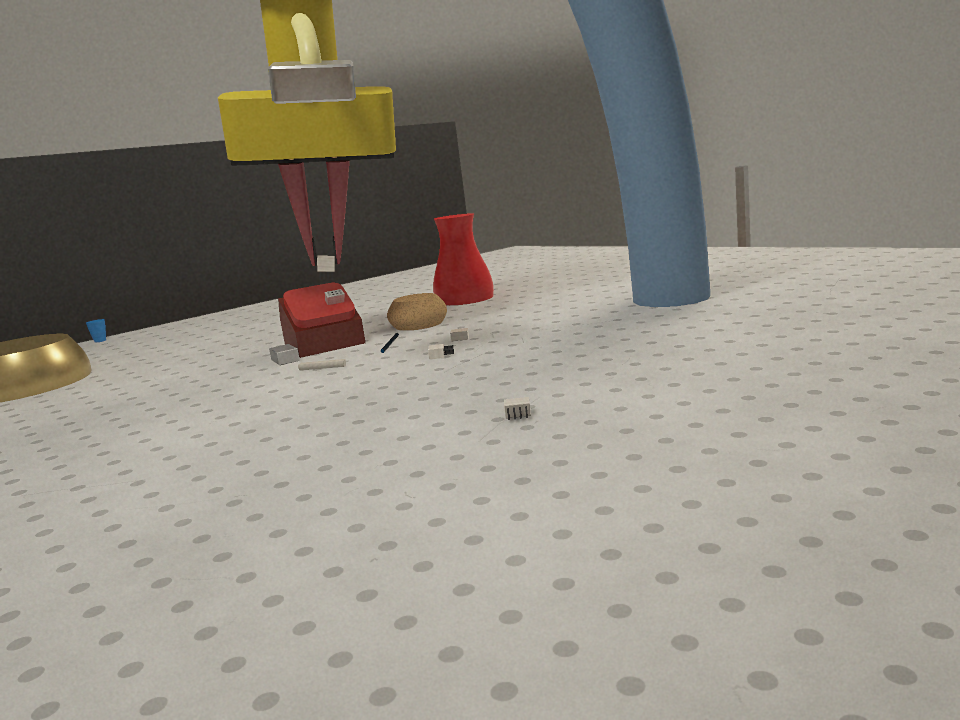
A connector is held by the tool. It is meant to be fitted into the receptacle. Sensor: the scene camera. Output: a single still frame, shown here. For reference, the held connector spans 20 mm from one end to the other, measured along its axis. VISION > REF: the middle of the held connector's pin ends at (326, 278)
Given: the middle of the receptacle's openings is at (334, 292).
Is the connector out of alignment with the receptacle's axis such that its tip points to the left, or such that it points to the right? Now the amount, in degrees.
Left, 2 degrees
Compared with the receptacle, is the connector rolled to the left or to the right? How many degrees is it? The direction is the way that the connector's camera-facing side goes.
Unclear from this view: probably between 48 degrees left and 14 degrees left. A closer look or another angle would help.
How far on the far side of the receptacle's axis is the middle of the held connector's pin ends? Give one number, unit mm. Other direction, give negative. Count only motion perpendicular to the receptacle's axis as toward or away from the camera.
-2
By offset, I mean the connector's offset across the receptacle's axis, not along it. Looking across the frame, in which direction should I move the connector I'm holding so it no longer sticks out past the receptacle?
To the right.
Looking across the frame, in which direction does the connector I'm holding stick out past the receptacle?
To the left.
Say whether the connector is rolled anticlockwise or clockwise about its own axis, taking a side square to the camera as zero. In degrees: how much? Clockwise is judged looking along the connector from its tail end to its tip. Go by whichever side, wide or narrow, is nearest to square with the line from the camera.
Can't tell exactly from this view: probably between 18 degrees clockwise and 15 degrees anticlockwise. I'd look again from closer, or from another side.
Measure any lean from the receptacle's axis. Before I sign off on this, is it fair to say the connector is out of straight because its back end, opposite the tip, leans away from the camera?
Yes
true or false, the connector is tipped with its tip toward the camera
true
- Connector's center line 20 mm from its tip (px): (326, 256)
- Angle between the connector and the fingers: 7 degrees
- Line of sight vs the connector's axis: 73 degrees
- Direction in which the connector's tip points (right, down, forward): [-0.08, 0.92, 0.39]
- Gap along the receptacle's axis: 17 mm
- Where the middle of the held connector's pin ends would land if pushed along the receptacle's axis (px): (326, 294)
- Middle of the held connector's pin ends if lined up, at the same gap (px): (333, 277)
